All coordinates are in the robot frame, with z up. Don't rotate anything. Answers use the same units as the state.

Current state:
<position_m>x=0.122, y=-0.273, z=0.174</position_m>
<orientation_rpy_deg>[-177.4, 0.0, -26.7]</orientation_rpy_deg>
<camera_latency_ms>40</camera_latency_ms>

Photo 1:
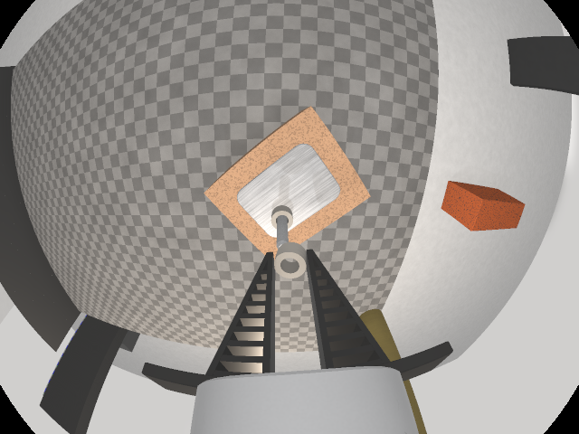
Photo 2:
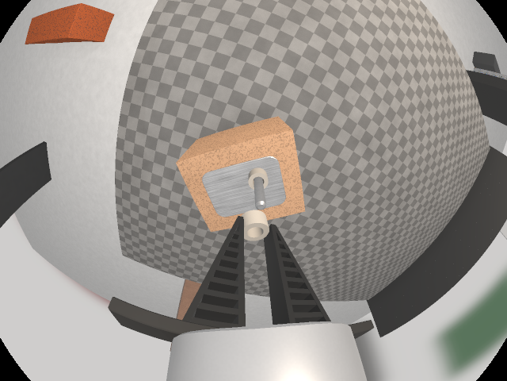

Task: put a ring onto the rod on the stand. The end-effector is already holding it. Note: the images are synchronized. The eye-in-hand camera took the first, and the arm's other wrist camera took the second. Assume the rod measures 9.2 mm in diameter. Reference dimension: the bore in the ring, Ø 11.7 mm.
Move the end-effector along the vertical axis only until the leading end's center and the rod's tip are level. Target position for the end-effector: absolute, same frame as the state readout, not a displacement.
x=0.122, y=-0.273, z=0.160

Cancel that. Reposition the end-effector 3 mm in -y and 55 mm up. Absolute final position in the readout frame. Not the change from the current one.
x=0.122, y=-0.276, z=0.229
